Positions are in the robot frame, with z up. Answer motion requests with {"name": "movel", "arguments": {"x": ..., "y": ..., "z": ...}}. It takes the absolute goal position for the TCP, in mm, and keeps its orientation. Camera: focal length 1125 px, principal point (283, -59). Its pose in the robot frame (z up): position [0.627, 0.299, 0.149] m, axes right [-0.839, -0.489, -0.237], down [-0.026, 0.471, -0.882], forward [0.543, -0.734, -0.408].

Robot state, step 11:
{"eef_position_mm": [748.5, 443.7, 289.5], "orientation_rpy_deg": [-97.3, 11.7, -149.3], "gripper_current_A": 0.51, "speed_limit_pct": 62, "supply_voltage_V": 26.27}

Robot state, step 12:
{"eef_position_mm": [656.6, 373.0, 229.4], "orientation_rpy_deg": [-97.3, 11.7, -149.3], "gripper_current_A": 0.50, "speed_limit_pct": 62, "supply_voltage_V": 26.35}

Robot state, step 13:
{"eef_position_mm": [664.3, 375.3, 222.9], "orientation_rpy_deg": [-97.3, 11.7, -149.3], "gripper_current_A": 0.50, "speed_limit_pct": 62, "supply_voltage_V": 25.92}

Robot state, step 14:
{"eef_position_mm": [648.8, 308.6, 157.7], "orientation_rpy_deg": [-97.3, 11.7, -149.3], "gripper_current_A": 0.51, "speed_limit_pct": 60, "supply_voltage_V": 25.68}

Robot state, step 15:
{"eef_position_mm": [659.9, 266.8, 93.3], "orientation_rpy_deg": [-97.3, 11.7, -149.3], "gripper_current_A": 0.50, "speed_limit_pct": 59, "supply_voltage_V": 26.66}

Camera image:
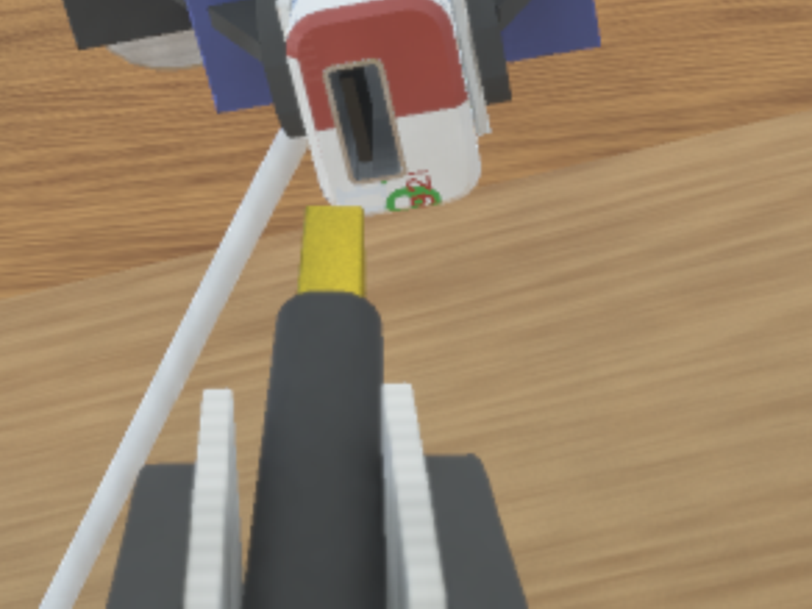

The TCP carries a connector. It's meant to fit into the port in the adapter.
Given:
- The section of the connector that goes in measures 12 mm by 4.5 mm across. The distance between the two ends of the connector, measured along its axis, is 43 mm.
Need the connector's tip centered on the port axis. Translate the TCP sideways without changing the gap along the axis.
{"name": "movel", "arguments": {"x": 658.2, "y": 266.0, "z": 92.0}}

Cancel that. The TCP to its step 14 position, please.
{"name": "movel", "arguments": {"x": 648.8, "y": 308.6, "z": 157.7}}

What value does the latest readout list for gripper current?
0.50 A
